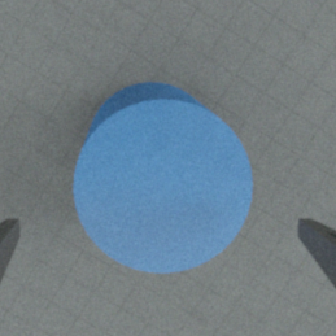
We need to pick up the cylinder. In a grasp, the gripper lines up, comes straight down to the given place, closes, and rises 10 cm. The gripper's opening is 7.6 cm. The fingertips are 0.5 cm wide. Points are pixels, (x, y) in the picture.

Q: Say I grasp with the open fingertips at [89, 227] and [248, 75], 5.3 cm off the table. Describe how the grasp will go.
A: It's held firmly, and lifts cleanly.
